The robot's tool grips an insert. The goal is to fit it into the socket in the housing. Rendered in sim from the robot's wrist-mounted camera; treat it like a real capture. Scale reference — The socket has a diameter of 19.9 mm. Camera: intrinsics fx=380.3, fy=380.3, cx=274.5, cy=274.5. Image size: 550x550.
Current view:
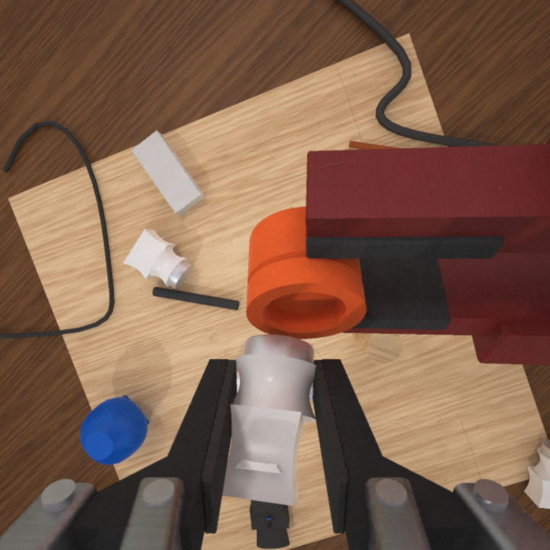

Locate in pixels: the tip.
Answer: [279, 345]
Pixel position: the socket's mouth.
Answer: [305, 314]
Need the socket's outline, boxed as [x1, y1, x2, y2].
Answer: [265, 294, 346, 331]
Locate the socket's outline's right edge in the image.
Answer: [346, 313]
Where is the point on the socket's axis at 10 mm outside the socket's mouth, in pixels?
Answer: [307, 352]
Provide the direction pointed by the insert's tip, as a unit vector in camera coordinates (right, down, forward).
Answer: [0.12, -0.89, 0.44]
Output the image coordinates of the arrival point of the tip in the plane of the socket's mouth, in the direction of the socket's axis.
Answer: [279, 339]
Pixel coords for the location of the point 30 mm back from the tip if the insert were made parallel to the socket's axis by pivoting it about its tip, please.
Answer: [280, 464]
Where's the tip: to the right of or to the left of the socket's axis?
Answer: Left
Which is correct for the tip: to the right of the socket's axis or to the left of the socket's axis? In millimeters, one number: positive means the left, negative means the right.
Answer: 7.1
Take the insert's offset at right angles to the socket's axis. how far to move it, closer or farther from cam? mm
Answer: closer, 14.6 mm
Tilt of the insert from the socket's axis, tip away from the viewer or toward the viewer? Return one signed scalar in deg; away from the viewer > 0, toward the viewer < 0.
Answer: -7
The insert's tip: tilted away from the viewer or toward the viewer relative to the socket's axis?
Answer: Toward
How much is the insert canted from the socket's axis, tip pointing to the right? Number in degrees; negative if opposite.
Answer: 7
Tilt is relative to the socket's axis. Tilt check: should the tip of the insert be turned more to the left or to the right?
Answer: left
